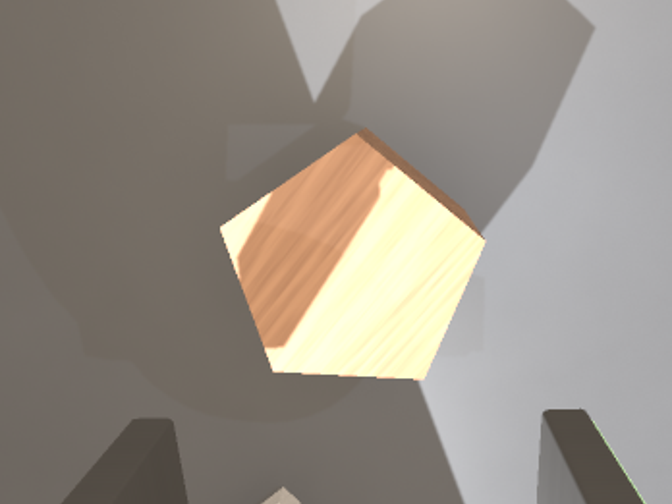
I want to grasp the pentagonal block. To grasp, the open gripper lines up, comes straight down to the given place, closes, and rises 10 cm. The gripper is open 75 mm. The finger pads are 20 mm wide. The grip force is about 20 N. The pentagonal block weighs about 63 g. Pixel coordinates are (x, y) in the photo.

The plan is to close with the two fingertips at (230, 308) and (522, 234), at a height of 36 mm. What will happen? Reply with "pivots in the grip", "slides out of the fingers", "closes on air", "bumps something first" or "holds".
holds
